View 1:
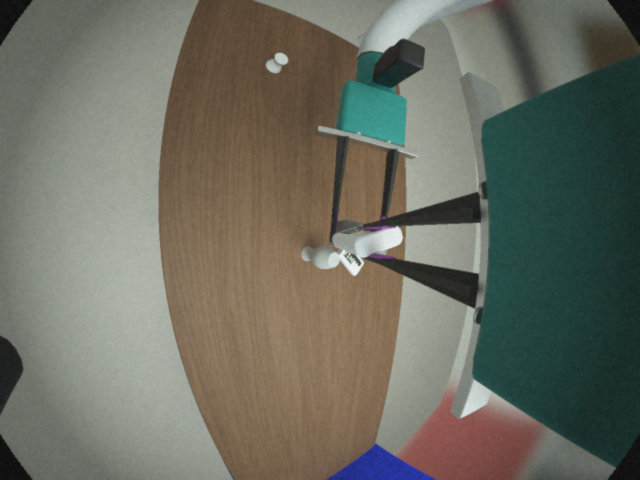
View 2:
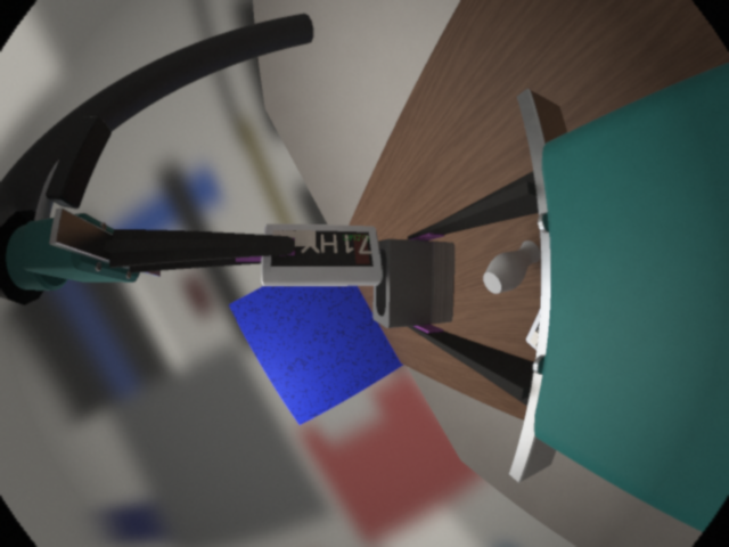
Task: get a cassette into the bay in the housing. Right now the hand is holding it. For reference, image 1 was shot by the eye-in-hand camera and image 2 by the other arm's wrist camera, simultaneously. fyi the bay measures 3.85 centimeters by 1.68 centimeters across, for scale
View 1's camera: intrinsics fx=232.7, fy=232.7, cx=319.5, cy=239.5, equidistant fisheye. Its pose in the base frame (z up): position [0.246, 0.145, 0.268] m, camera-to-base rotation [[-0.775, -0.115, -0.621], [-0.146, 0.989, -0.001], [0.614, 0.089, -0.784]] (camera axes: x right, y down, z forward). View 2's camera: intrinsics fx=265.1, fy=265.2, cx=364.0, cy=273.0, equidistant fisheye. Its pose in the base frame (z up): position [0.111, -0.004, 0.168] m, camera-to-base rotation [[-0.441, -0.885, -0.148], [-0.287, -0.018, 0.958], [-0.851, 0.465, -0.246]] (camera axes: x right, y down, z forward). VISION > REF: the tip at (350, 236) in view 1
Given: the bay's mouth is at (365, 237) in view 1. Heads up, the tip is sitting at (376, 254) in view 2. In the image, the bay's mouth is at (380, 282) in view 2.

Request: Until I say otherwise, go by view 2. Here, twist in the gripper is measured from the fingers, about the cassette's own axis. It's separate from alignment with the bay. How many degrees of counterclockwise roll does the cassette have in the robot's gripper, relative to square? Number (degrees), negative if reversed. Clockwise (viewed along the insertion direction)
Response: 18

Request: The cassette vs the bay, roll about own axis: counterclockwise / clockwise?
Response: counterclockwise

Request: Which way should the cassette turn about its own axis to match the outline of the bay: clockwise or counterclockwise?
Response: clockwise

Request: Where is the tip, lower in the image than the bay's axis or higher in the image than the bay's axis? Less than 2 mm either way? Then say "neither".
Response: higher

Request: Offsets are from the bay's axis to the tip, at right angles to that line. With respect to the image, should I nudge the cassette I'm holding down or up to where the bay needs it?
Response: down

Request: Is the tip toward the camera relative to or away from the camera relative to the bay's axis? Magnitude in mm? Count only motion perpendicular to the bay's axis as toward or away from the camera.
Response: away, 0.6 mm

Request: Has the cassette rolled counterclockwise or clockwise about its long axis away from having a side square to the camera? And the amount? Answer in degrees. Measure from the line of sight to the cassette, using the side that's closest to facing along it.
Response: counterclockwise, 29 degrees

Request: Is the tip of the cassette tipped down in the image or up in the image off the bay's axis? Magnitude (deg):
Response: 0 degrees
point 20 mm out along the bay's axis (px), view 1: (374, 238)
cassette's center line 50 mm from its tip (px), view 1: (372, 240)
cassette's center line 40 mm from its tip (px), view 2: (305, 254)
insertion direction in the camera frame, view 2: [0.96, 0.00, 0.29]
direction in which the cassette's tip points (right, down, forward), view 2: [0.97, 0.00, 0.24]
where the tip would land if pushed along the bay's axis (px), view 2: (380, 255)
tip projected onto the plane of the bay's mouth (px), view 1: (350, 236)

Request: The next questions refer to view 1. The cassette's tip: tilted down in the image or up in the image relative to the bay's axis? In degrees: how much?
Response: up, 2 degrees

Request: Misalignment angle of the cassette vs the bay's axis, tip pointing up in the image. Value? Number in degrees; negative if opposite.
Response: 2

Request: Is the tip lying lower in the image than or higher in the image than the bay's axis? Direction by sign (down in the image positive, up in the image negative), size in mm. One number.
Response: -1.0
